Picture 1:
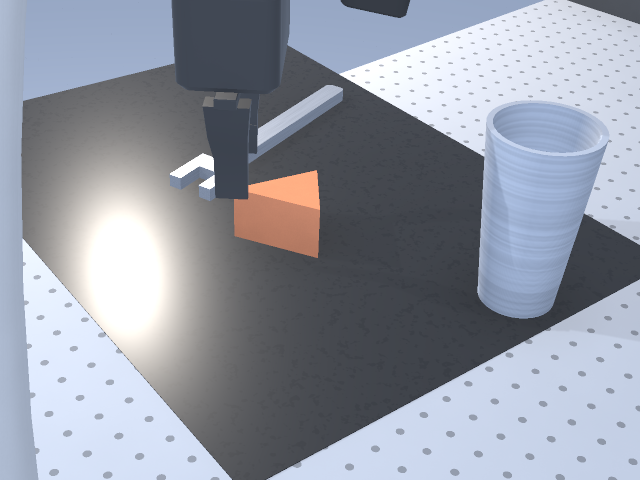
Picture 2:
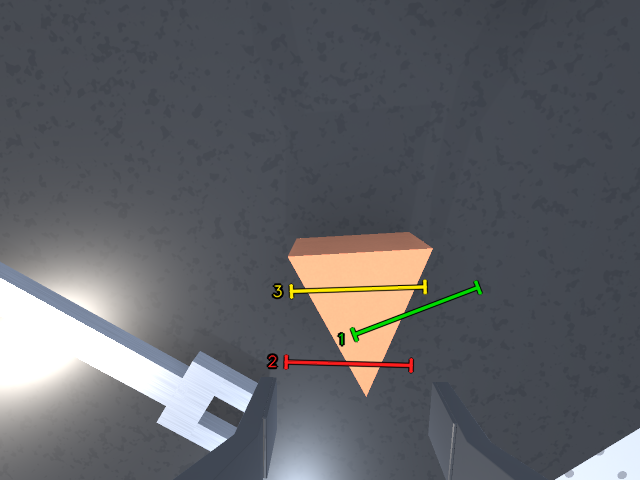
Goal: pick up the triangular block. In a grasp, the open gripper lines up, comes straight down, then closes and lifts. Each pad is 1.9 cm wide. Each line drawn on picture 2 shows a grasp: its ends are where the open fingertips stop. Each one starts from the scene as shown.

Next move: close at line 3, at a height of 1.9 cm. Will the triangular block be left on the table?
No.

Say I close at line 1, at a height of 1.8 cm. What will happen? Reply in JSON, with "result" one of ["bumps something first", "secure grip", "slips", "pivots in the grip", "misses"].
{"result": "bumps something first"}

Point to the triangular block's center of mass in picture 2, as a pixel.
[357, 287]
